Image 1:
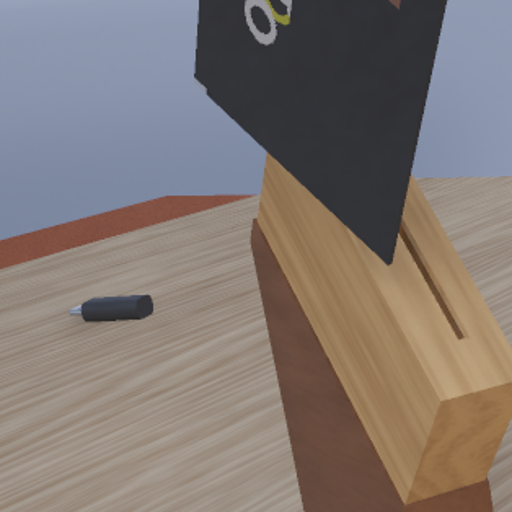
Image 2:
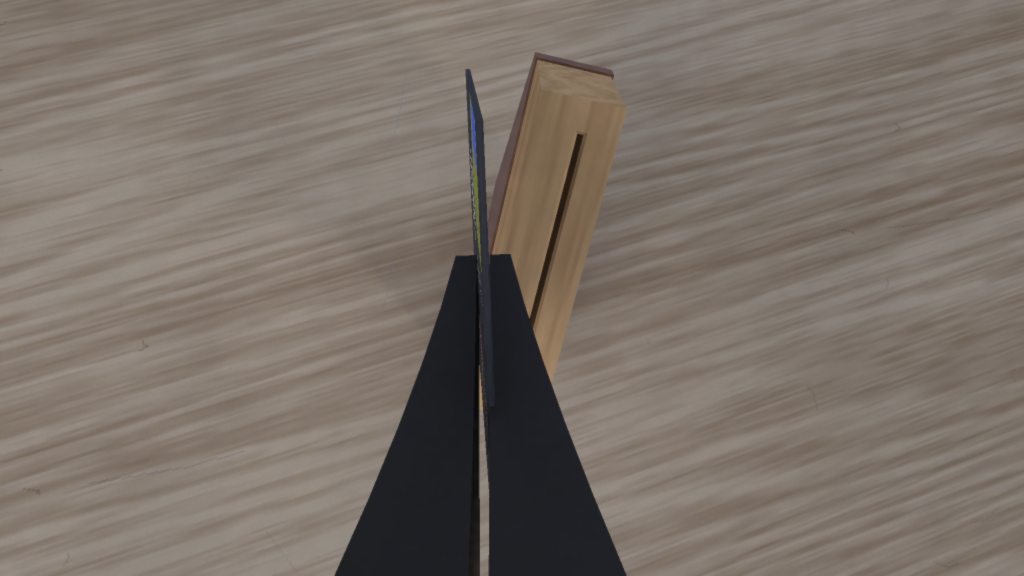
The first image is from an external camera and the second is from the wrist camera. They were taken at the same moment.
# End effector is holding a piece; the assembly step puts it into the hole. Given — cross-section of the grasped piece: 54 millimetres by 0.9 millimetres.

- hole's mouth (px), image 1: (398, 223)
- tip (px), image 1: (290, 171)
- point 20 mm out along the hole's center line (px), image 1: (418, 147)
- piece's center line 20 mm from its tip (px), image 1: (302, 79)
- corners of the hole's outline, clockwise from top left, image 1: (337, 120), (344, 120), (463, 331), (456, 333)
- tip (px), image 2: (473, 207)
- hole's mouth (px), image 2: (548, 258)
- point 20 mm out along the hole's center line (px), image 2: (551, 295)
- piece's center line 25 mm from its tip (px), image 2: (476, 236)
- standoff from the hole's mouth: 7 mm
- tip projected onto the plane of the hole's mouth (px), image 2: (475, 196)
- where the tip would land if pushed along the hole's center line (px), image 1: (285, 200)
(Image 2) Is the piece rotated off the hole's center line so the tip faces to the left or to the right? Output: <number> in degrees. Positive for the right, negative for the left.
-4
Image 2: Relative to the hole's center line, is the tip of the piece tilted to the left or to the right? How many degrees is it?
4° left
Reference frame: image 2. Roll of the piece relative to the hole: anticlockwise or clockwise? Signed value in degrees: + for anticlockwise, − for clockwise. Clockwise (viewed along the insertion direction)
15
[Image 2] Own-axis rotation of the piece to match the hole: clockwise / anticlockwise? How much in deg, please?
15° clockwise
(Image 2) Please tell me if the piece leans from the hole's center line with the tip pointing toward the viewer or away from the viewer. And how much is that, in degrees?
6° away
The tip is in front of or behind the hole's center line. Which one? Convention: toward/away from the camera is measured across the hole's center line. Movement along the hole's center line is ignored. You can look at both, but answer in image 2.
in front
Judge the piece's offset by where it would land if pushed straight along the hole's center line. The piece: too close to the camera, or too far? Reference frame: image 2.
Too close
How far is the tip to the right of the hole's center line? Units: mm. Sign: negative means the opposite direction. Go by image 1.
-20
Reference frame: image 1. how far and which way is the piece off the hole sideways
20 mm left
